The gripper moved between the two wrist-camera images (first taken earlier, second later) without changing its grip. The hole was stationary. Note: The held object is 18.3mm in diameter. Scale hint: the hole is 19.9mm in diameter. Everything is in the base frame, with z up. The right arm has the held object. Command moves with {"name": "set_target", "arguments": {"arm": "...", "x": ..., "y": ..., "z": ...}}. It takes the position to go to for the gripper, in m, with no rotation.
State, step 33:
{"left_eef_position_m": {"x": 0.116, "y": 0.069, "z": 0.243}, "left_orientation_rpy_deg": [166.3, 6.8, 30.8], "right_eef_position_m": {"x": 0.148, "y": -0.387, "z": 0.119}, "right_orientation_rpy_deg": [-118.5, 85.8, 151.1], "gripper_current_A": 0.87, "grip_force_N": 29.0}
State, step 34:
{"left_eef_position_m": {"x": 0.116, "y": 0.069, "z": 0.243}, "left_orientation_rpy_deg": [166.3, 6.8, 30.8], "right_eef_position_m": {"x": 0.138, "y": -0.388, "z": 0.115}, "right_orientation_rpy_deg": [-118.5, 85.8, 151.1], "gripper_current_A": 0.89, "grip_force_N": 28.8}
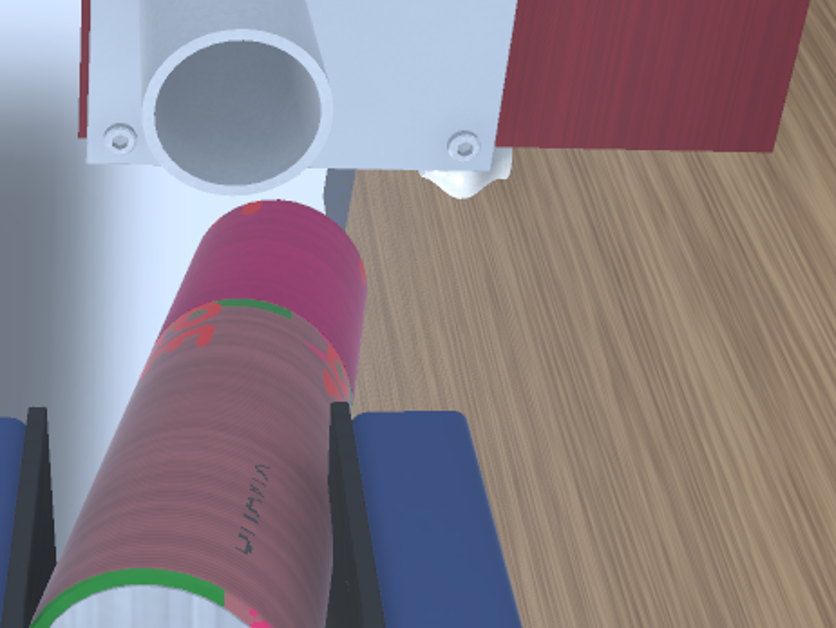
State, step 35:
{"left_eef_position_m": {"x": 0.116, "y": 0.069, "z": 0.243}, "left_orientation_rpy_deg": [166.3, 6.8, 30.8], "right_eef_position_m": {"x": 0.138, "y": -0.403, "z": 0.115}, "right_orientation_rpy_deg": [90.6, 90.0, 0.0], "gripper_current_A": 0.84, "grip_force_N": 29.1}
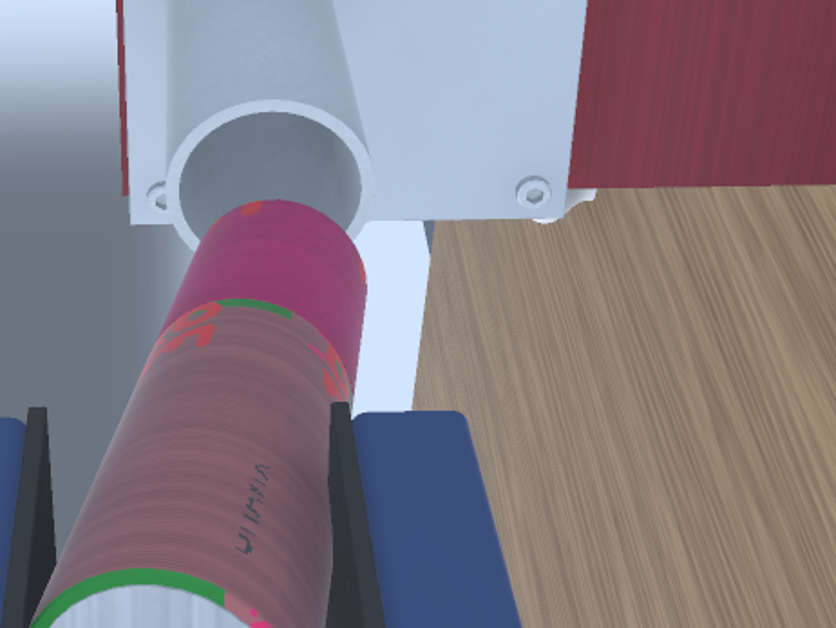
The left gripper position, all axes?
{"x": 0.116, "y": 0.069, "z": 0.243}
